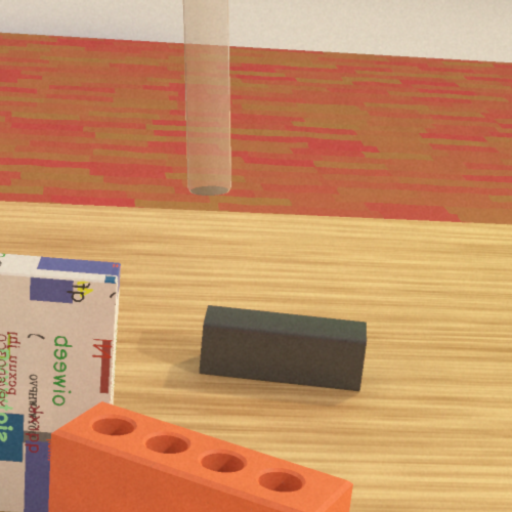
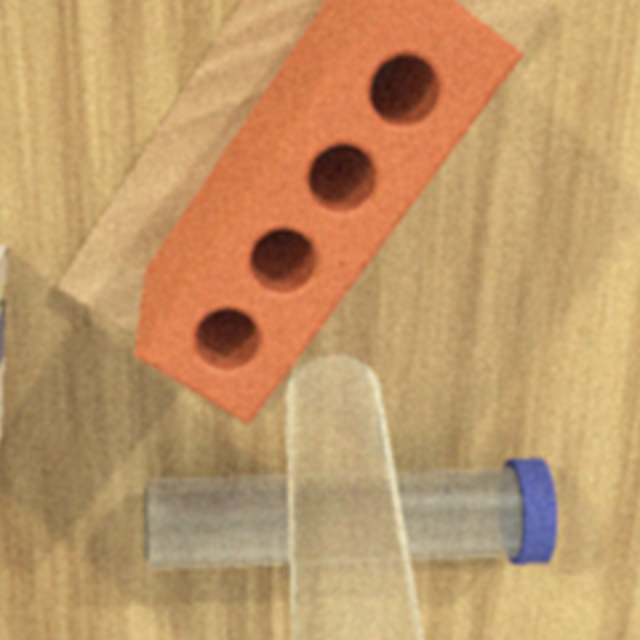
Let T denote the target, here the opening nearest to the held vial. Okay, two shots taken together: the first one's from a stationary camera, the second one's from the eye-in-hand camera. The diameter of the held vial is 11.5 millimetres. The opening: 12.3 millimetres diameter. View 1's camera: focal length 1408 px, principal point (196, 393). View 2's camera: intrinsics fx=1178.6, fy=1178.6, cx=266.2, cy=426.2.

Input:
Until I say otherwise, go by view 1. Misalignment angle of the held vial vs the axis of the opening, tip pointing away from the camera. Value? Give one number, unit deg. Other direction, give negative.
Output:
-3
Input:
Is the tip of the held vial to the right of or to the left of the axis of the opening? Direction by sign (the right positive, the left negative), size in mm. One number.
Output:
+6.3
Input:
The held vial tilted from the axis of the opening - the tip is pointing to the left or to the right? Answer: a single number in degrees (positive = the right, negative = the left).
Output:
+6
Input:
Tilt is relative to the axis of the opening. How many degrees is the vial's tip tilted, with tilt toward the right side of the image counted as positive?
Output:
6°
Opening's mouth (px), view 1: (166, 442)
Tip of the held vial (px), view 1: (209, 190)
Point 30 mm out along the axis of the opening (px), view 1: (174, 347)
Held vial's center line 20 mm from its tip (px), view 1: (208, 115)
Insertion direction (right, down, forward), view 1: [-0.08, 0.90, 0.42]
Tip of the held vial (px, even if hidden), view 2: (332, 392)
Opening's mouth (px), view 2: (283, 262)
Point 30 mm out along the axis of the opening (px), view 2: (296, 317)
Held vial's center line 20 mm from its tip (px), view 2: (341, 481)
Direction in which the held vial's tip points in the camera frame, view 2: [0.00, -0.50, 0.87]
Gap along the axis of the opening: 75.9 mm
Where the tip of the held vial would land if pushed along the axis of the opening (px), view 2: (287, 228)
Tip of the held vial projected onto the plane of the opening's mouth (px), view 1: (188, 444)
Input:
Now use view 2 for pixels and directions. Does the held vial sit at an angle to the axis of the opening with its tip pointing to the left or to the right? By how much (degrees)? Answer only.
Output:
5° right
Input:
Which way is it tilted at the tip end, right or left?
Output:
right
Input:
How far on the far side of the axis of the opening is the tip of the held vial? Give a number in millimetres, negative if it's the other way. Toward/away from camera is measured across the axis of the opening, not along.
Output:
-5.9
